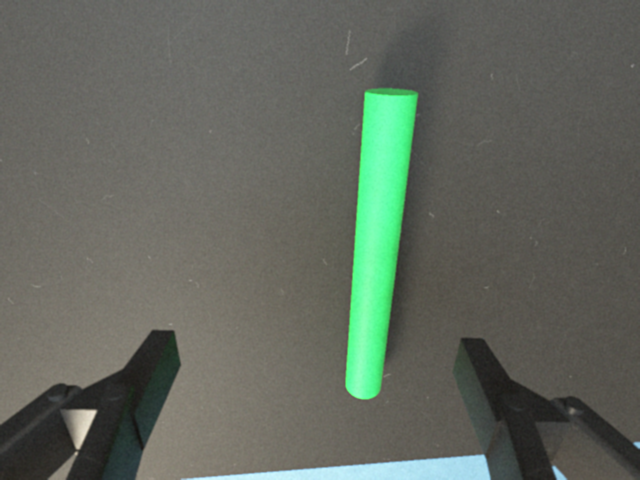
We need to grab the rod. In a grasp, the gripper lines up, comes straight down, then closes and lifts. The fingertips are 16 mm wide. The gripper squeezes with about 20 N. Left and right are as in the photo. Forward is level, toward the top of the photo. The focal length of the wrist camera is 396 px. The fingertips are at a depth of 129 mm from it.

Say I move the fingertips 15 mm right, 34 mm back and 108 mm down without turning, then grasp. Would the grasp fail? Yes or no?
No

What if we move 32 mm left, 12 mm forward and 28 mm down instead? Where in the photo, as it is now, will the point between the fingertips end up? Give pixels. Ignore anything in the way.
(232, 275)

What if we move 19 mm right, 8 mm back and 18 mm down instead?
(368, 335)

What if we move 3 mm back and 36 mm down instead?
(318, 293)

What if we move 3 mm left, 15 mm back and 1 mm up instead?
(308, 386)

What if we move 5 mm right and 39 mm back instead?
(332, 431)

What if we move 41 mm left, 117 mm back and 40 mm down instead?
(246, 457)

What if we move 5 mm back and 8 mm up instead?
(316, 384)

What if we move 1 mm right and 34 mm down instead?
(320, 291)
